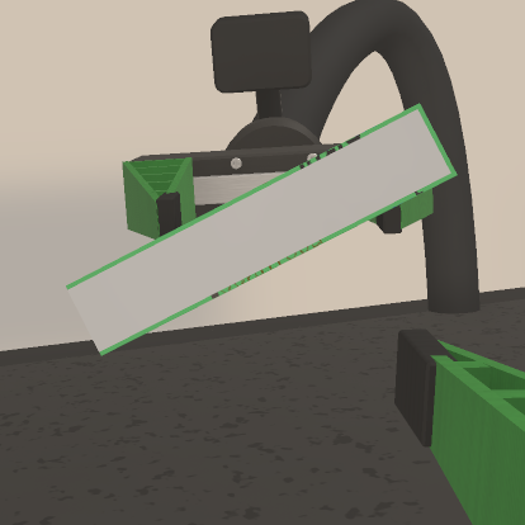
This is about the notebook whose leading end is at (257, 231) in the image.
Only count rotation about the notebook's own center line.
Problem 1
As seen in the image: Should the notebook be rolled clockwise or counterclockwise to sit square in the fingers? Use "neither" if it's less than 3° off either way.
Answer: clockwise

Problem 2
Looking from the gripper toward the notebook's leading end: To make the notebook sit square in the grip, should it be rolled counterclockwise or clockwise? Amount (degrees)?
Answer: 24° counterclockwise
